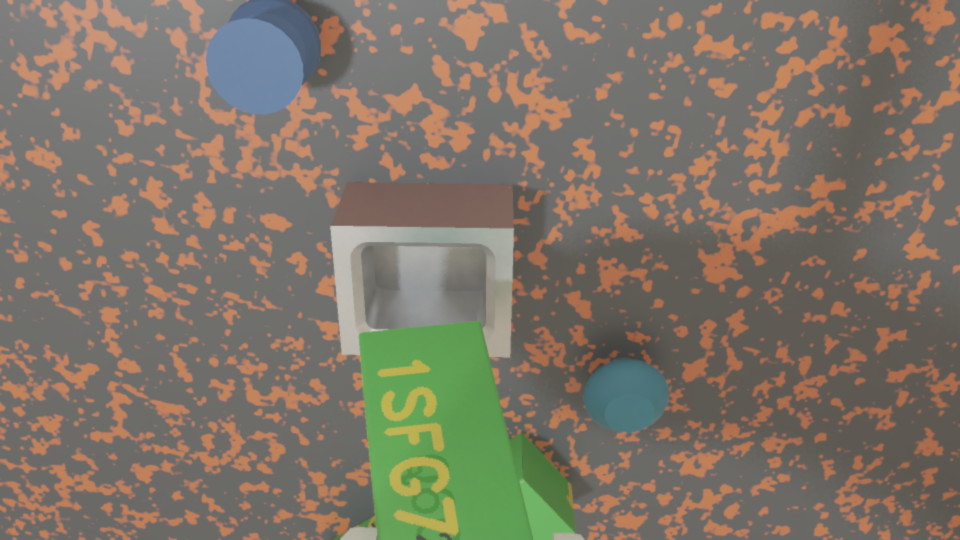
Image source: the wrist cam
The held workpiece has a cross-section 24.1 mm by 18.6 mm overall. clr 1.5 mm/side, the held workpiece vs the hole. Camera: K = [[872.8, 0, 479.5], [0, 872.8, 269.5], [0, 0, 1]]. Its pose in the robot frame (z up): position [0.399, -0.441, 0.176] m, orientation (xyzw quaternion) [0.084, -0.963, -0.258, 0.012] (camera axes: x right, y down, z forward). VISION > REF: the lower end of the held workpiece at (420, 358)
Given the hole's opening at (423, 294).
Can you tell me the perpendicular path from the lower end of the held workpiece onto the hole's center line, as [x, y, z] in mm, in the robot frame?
[1.3, -3.7, 0.0]

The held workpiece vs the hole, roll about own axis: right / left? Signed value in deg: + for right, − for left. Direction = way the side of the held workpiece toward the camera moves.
1

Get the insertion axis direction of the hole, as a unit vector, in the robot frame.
[0.00, 0.00, -1.00]

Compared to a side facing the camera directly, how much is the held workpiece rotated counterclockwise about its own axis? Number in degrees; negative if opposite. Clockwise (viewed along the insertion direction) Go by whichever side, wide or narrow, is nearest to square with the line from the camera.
-6

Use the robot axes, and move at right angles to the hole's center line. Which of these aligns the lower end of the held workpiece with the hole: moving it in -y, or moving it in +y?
-y

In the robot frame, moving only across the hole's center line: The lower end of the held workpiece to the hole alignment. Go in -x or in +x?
+x

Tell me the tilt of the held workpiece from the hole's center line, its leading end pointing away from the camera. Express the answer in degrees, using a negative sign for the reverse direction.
-11

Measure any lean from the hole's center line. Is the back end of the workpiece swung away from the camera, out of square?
Yes

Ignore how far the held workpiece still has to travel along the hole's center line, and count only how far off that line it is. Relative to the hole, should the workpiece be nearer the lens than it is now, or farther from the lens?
Nearer

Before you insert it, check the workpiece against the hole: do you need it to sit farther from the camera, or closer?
Closer

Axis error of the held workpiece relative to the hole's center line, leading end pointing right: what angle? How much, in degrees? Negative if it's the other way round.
-13

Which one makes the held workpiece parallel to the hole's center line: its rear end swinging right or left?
left

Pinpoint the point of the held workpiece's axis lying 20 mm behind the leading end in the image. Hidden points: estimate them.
(433, 437)

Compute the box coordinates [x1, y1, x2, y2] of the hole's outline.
[359, 250, 486, 336]

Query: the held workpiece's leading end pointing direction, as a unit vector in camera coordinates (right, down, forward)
[-0.17, -0.66, 0.73]

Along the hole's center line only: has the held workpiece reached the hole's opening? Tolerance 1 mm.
no

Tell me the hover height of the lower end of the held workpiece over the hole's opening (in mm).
18.4

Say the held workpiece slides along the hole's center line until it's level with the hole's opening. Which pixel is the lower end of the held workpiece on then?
(427, 309)

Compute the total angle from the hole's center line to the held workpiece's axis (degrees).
17
